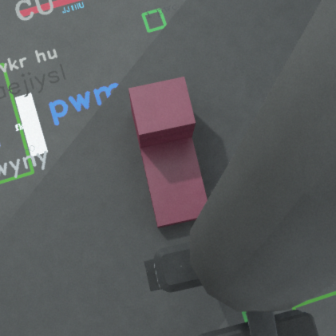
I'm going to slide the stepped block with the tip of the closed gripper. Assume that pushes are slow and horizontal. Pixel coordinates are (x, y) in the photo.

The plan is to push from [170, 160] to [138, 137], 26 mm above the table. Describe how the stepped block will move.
It slides, and turns clockwise by about 10° (seen from above).
